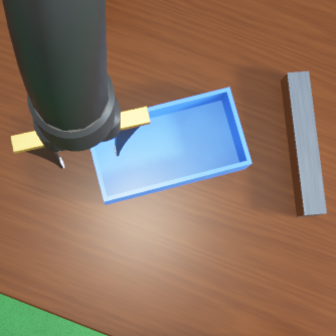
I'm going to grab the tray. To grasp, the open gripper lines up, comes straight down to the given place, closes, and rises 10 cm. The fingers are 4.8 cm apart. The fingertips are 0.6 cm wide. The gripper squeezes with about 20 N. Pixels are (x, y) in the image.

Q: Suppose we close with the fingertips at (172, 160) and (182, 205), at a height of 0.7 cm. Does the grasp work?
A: Yes
